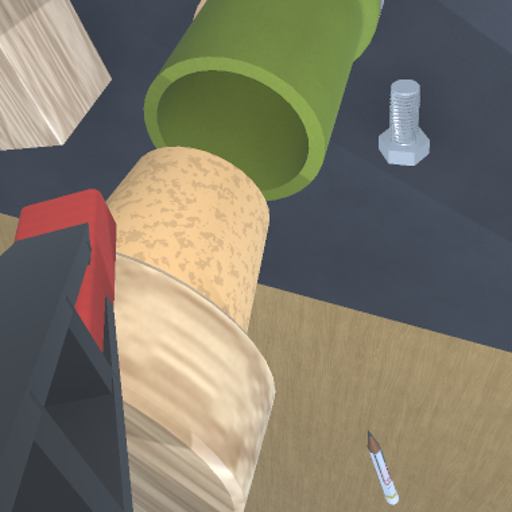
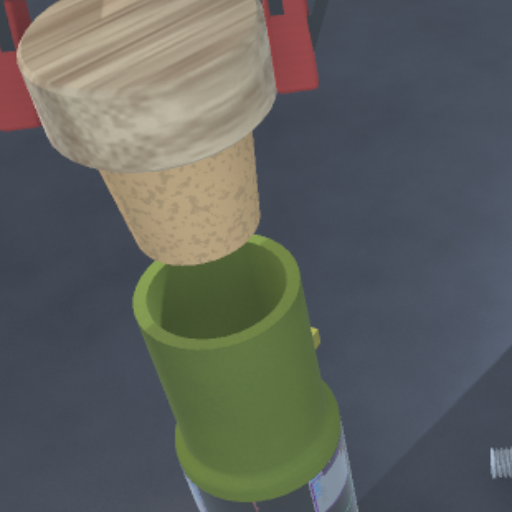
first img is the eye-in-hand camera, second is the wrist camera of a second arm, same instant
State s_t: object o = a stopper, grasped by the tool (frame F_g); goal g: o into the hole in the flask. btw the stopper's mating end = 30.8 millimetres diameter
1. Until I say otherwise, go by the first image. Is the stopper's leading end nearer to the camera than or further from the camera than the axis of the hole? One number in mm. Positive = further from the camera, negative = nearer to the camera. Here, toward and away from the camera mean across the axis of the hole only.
0.0

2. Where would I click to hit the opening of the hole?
(229, 134)

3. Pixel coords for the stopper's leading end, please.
(198, 201)

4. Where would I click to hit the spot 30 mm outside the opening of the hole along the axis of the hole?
(175, 248)

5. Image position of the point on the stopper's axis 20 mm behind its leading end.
(155, 290)

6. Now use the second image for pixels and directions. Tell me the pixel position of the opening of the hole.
(216, 287)

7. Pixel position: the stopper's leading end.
(197, 222)

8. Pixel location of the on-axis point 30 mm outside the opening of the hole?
(184, 179)

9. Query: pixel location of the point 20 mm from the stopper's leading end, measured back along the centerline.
(174, 143)

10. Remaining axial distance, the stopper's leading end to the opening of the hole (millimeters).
18.7 mm

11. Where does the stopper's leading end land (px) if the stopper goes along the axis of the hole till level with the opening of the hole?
(216, 287)

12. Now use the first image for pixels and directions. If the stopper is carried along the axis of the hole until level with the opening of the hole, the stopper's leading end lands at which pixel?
(229, 135)
